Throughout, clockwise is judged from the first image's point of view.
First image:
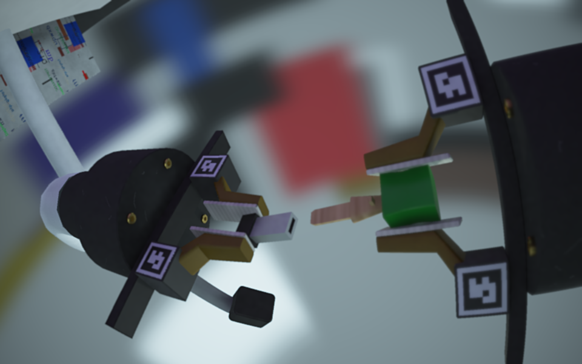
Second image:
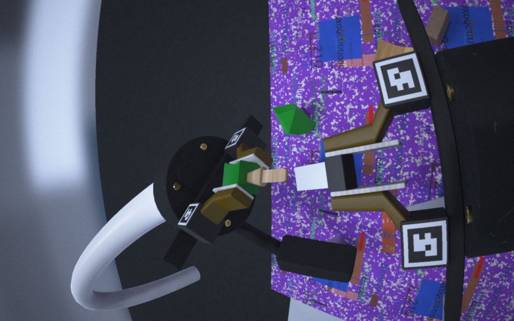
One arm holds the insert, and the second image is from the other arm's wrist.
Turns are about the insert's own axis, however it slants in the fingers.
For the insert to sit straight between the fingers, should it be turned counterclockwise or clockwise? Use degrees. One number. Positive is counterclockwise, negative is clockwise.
29
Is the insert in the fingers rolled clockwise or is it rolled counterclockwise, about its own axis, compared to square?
Clockwise
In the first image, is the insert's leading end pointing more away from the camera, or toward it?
Away
